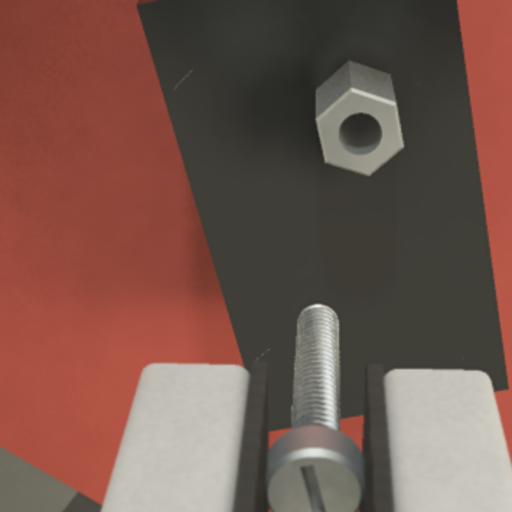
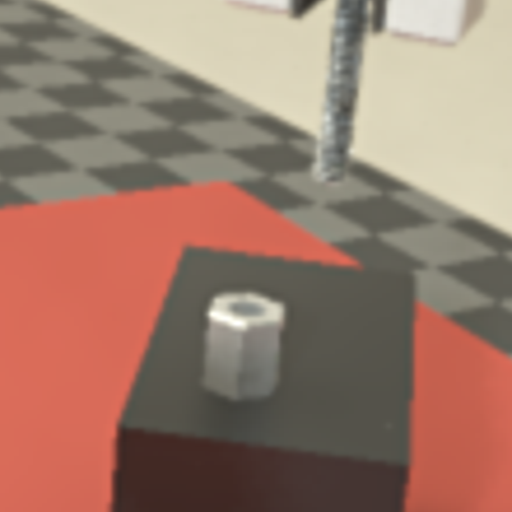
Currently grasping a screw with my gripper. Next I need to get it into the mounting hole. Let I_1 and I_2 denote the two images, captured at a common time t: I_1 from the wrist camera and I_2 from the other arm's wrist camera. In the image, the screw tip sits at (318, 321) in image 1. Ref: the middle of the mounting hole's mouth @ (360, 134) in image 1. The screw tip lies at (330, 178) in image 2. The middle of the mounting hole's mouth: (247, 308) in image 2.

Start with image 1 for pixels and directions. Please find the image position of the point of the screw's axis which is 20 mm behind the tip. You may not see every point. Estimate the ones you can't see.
(316, 396)

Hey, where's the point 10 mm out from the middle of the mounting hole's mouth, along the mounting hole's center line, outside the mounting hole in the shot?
(362, 159)

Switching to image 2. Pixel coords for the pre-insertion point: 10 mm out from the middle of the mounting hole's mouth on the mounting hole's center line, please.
(253, 252)

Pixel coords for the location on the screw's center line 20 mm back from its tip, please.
(345, 65)

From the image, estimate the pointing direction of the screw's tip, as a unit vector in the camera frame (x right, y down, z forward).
[-0.10, 0.89, 0.44]

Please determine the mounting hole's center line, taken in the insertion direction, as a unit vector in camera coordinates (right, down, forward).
[-0.10, 0.91, 0.41]

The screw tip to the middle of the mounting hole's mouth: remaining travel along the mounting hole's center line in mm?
17.3 mm

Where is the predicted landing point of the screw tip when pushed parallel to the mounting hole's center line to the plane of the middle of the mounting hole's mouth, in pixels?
(318, 272)

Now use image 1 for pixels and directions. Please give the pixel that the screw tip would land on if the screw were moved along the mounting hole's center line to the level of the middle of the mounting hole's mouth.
(317, 266)

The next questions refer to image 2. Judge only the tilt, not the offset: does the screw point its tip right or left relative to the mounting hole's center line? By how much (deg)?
0.4 degrees left

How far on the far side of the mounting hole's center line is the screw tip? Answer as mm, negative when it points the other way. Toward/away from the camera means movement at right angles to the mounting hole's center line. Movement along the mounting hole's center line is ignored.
19.1

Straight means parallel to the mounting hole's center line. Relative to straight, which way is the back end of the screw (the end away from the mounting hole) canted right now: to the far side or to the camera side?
Camera side

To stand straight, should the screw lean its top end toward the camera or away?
away
